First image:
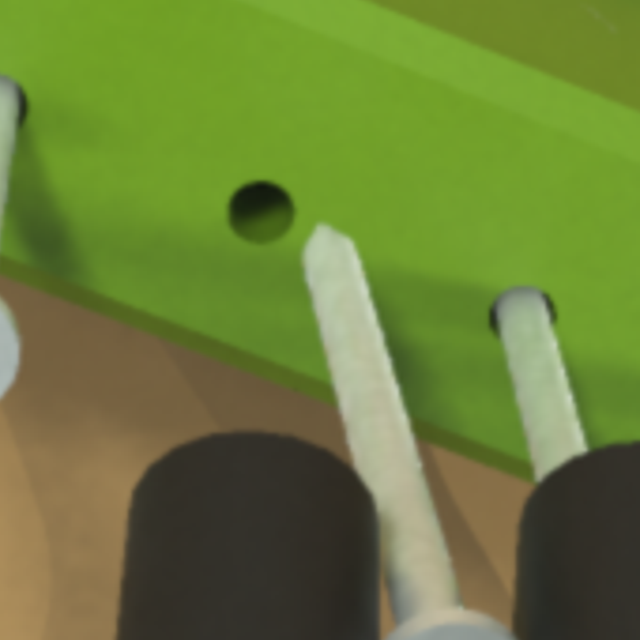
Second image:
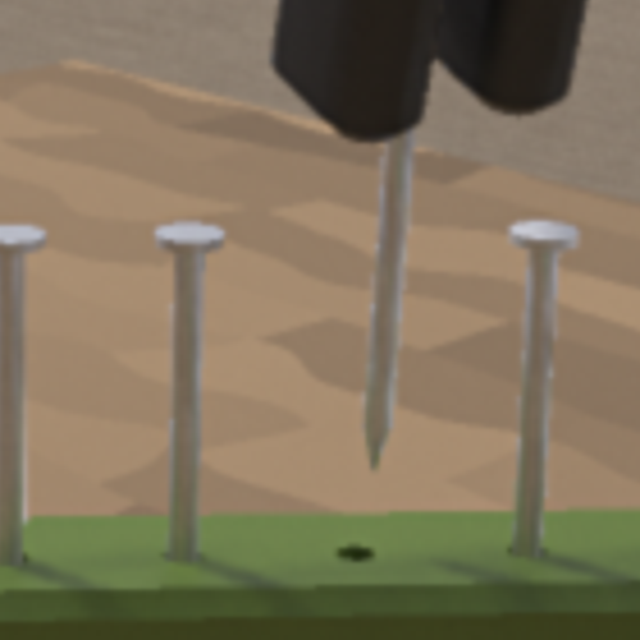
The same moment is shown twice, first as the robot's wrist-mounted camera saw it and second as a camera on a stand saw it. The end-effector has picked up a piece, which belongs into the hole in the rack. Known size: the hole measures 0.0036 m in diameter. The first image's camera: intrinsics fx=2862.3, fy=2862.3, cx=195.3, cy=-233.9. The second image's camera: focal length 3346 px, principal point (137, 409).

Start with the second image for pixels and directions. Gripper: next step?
Tilt the piece's tail end 2.1° left and 3.0° closer to the camera, pivoting on its tip. Move the piece 1.3 mm left and 3.2 mm closer to the camera. Then slide it straight in.

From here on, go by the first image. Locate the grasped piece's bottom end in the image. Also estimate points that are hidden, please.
(321, 226)

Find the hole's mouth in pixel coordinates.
(260, 212)

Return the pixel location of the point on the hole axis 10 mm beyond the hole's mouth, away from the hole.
(266, 294)

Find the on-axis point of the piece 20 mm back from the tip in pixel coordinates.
(370, 403)

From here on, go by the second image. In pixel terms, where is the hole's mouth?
(355, 553)

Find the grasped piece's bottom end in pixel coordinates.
(373, 470)

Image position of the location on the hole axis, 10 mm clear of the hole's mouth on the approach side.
(359, 443)

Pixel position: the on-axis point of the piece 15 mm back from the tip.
(387, 301)

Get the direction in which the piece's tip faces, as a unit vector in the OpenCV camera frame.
[-0.06, 0.96, 0.27]

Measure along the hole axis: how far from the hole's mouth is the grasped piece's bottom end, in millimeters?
6.5 mm

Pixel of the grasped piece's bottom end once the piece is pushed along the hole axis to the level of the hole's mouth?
(370, 541)

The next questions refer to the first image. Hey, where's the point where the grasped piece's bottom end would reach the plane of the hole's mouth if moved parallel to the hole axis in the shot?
(315, 176)

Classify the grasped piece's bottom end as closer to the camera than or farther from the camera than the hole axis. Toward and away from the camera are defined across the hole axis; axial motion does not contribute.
closer

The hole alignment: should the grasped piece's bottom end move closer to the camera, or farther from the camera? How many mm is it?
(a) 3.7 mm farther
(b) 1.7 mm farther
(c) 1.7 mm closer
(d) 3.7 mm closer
b
